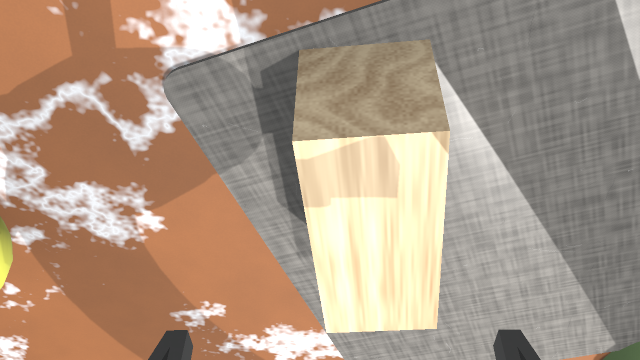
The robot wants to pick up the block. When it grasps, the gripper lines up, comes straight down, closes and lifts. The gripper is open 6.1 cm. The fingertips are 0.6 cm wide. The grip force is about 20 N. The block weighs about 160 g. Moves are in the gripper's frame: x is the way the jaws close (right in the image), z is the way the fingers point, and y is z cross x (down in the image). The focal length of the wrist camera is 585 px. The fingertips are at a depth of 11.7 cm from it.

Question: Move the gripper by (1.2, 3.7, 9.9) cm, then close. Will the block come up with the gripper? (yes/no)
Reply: yes

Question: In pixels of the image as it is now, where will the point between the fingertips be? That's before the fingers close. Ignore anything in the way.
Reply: (374, 149)

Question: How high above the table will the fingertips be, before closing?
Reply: 2.6 cm
